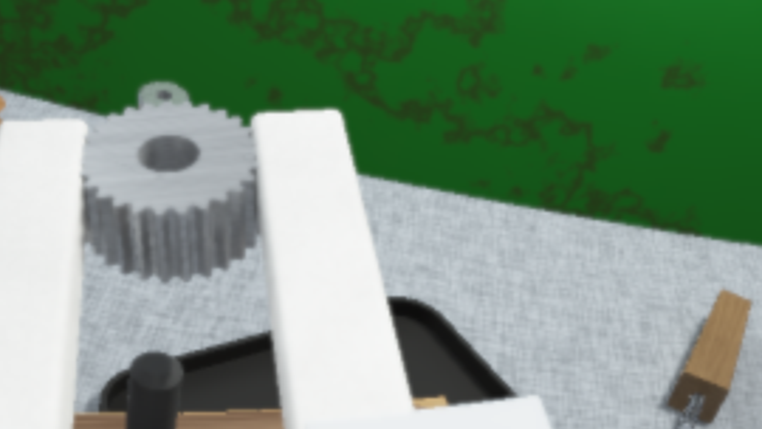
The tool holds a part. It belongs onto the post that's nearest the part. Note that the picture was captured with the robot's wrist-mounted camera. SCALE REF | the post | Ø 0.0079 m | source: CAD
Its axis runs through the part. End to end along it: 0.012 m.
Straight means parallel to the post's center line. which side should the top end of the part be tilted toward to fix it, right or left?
right

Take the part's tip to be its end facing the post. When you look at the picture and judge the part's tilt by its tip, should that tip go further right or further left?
The tip should go further left.

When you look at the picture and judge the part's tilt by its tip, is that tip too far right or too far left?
The tip is too far right.

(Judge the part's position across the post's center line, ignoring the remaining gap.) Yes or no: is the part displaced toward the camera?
No

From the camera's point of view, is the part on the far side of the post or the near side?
The far side

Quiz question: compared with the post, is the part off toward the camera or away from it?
Away from it
